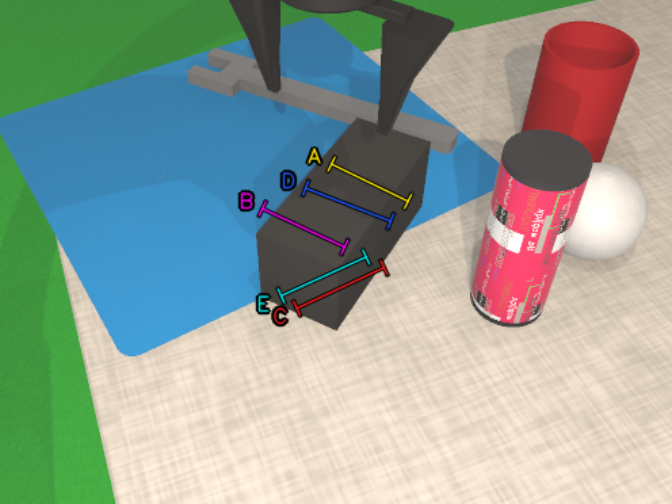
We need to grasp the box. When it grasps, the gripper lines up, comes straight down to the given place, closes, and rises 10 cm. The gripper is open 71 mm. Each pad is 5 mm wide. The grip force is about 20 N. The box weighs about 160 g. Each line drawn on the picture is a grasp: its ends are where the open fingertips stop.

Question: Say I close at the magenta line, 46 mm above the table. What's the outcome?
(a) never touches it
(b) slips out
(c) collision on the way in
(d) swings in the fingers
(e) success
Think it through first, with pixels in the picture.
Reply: Open fingertips: [262, 208] and [344, 247]
Way in: a finger hits the box at [347, 225].
Answer: c
